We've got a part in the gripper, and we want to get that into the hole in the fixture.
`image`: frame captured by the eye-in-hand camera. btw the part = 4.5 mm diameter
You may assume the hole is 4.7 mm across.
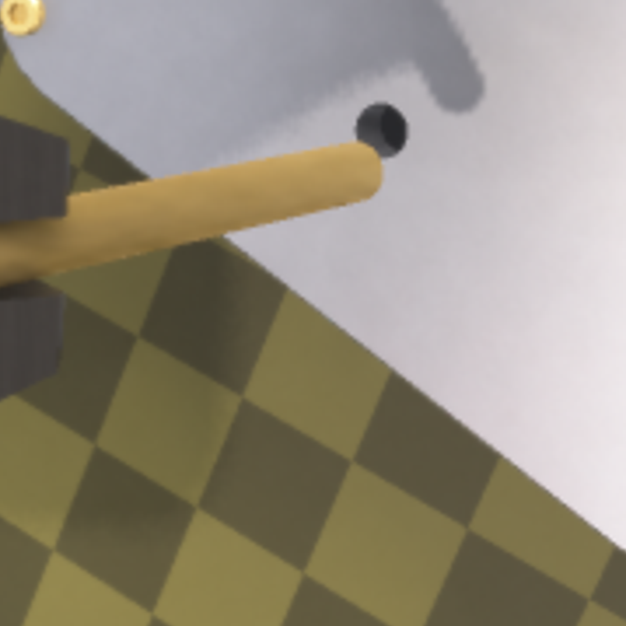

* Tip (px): (358, 171)
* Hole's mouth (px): (381, 130)
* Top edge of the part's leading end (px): (351, 141)
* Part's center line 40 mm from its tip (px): (36, 240)
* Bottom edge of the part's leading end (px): (365, 200)
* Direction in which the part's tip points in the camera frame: [0.58, -0.06, 0.81]
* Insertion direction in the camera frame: [0.50, -0.05, 0.87]
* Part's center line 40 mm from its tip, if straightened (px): (95, 239)
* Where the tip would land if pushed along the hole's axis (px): (462, 144)

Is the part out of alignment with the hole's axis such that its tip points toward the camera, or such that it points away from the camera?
Toward

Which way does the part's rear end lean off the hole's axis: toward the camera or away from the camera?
Away

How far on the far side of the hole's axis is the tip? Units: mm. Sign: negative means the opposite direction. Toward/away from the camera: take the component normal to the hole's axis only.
-7

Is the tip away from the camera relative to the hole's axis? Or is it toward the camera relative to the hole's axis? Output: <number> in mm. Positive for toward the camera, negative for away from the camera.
7
